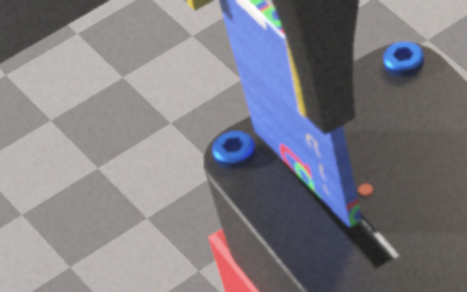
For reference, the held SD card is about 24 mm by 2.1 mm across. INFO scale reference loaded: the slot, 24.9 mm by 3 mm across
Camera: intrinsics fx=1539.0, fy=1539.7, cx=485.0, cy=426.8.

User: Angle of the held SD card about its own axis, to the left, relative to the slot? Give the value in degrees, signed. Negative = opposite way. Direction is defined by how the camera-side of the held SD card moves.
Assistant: -3
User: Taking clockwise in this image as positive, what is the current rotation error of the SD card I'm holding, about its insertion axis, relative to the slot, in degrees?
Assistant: -3°
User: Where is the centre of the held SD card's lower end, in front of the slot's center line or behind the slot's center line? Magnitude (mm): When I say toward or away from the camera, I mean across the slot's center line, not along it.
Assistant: 5.9 mm behind
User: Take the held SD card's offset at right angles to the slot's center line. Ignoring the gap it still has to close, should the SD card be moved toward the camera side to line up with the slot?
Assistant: Yes
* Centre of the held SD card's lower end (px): (307, 175)
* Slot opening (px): (337, 206)
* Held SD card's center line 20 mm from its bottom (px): (283, 77)
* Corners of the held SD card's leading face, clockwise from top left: (255, 131), (266, 124), (362, 220), (350, 228)
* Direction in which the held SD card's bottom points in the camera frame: [0.06, 0.51, 0.86]
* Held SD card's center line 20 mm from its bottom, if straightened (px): (285, 74)
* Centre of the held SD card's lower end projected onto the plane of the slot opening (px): (308, 180)
